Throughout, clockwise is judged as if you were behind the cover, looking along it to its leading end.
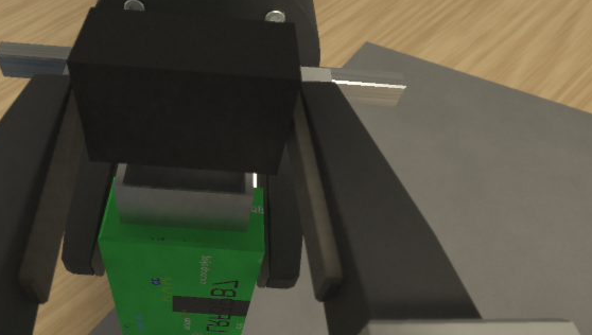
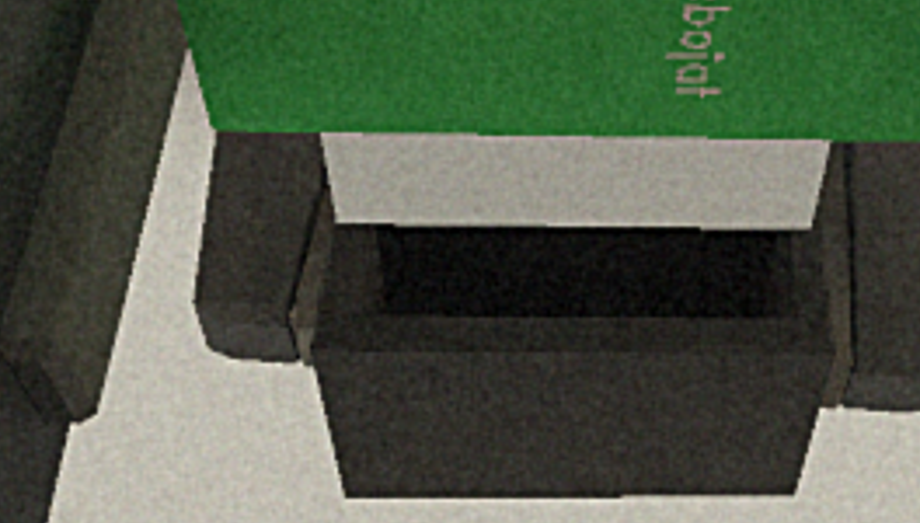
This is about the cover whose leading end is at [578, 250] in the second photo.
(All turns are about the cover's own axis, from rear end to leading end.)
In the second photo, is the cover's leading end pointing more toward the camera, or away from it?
Toward

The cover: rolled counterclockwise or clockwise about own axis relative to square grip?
Clockwise
